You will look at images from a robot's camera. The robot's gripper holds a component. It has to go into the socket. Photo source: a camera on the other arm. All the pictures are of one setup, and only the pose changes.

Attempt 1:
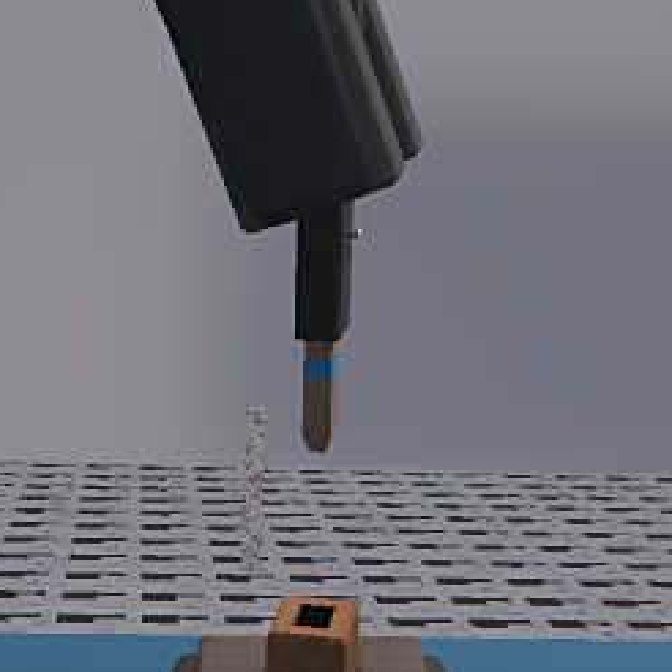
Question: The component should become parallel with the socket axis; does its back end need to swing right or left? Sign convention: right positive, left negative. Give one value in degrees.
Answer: 0.0

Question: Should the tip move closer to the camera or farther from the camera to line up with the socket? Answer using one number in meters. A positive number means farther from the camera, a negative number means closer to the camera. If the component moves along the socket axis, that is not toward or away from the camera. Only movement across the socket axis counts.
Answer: 0.000
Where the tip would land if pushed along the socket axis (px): (314, 616)

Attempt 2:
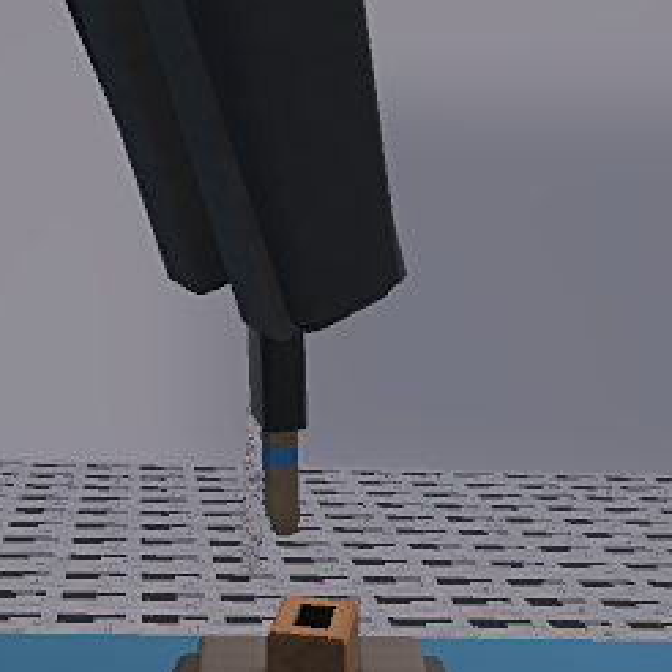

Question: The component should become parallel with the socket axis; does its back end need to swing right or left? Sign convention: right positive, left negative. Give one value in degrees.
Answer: 3.1

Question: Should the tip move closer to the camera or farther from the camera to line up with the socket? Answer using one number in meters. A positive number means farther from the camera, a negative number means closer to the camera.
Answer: 0.000
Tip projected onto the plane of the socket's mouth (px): (281, 613)

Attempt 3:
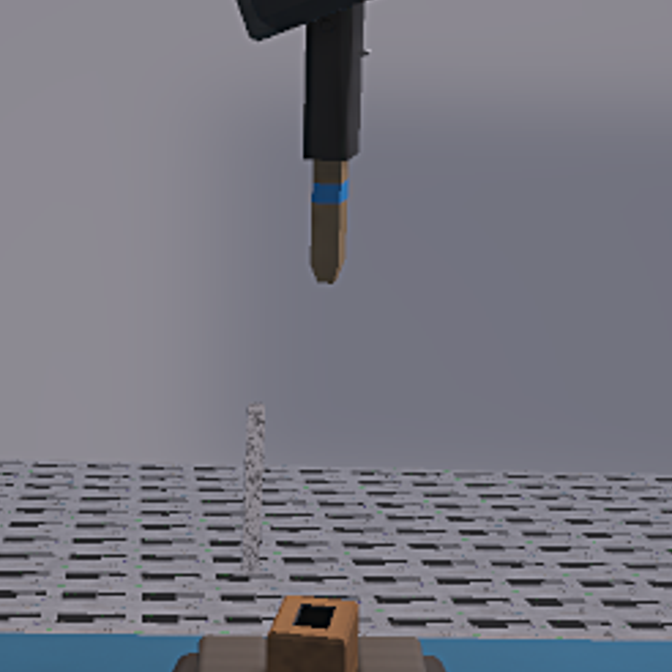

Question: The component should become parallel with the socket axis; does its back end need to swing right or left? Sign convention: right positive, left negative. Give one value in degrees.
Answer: -0.1

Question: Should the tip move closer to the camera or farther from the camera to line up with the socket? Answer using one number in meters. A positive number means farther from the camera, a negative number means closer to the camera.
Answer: -0.003
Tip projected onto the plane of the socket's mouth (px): (318, 599)

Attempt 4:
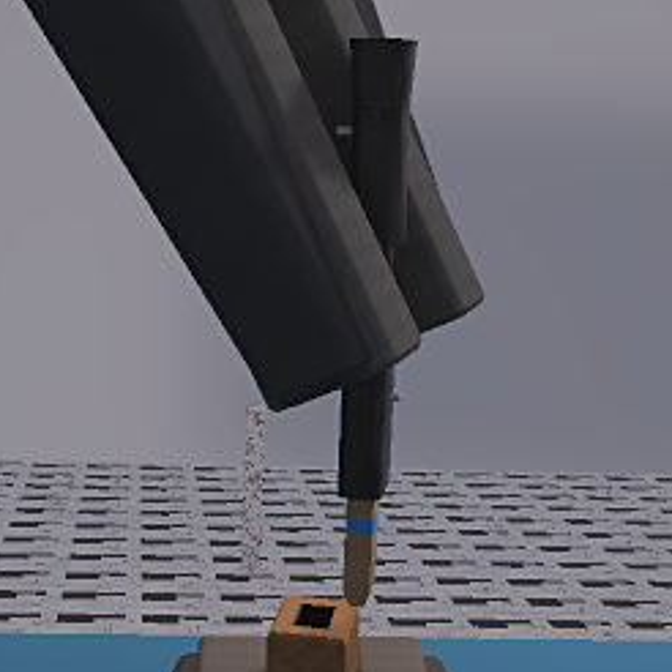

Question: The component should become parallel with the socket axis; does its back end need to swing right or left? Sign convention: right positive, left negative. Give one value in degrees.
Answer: -0.4

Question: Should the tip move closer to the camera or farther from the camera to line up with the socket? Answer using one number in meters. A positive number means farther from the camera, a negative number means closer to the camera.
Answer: 0.001
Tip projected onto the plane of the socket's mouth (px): (357, 620)

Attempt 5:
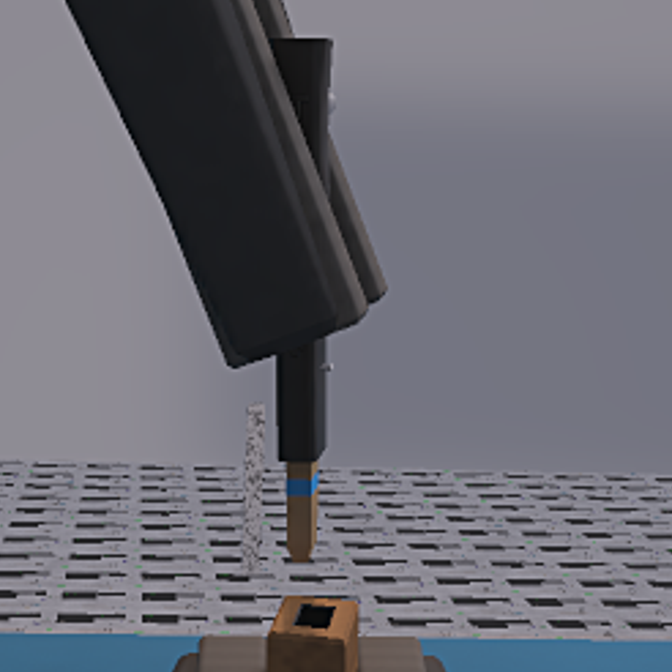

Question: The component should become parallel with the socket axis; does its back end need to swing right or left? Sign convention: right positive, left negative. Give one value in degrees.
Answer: 1.4

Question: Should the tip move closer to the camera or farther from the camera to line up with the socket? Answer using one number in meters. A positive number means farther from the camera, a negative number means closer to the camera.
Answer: -0.010
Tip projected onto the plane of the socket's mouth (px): (301, 568)

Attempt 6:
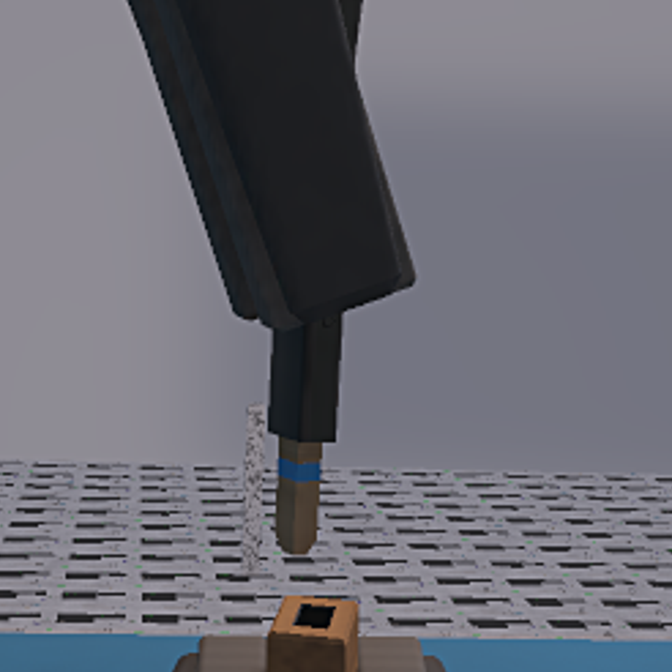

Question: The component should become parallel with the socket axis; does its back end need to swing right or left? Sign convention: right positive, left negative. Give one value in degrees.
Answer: -1.7

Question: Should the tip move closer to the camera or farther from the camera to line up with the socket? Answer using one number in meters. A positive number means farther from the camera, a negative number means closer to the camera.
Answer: -0.001
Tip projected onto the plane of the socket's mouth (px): (293, 610)

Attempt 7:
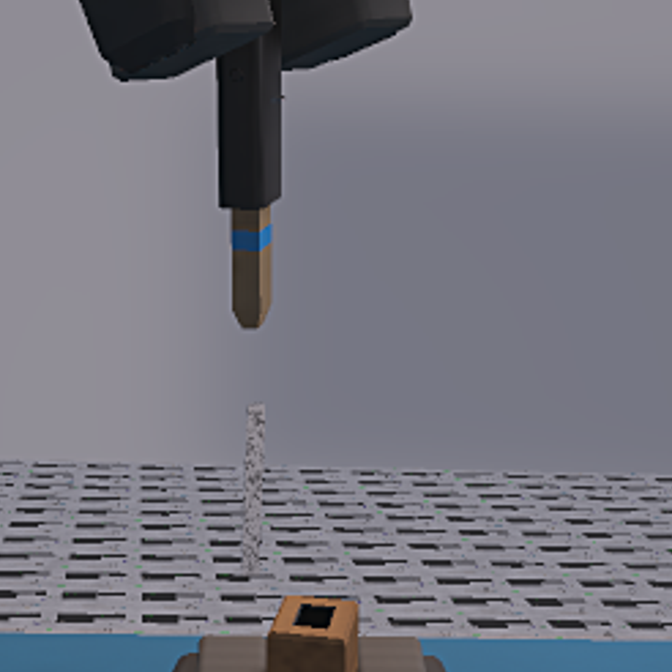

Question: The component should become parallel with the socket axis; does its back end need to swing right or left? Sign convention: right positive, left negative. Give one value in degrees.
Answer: 1.4

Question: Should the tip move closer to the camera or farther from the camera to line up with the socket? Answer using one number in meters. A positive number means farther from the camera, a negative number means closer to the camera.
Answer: -0.001
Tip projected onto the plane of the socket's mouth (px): (249, 608)
